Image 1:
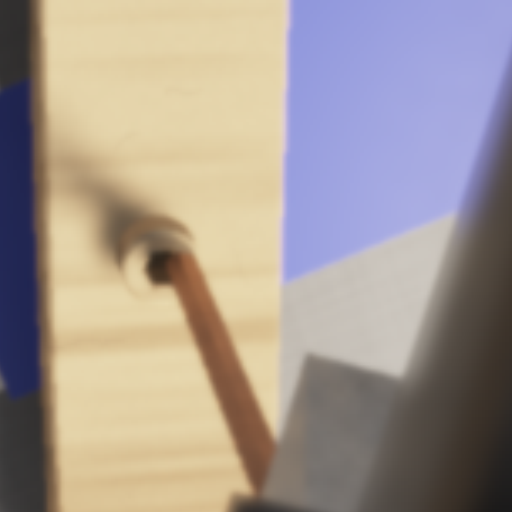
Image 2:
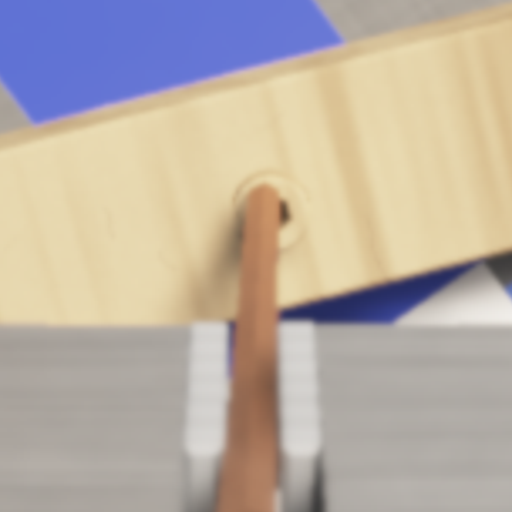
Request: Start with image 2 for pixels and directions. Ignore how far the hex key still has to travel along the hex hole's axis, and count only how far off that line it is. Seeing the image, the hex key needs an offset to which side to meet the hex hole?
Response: The right
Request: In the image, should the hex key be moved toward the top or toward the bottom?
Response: Bottom
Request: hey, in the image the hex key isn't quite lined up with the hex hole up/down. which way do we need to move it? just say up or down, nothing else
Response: down
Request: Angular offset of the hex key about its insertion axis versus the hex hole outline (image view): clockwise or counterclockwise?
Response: clockwise
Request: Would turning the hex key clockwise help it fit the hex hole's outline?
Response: No.
